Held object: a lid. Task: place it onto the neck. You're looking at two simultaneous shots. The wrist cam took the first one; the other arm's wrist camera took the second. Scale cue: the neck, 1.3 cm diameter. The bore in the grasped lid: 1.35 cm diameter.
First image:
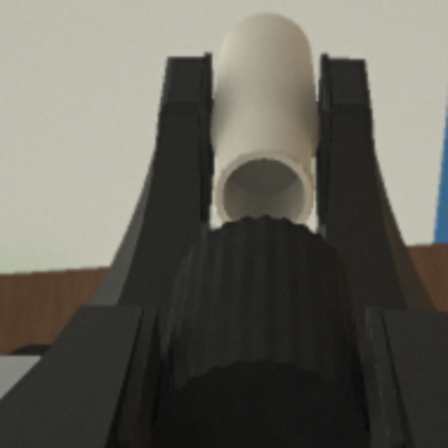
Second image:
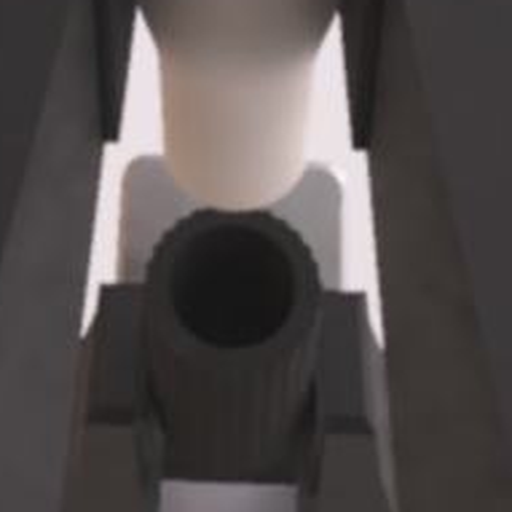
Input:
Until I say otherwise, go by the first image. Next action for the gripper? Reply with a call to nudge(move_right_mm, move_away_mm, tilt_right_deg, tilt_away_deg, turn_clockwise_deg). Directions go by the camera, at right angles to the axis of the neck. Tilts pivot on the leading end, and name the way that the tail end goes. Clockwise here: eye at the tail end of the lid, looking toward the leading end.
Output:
nudge(0.0, 0.0, 0, 0, 0)
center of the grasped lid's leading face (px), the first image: (262, 295)
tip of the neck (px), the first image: (263, 197)
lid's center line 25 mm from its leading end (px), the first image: (259, 437)
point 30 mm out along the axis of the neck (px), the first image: (261, 315)
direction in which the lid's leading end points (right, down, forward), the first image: [0.03, -0.51, 0.86]
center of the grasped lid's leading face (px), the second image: (232, 284)
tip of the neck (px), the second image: (235, 146)
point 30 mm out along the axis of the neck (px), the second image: (232, 302)
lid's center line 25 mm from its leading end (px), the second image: (230, 385)
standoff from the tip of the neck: 26 mm
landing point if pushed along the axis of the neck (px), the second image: (235, 146)
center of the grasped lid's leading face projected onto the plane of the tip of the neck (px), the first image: (263, 197)
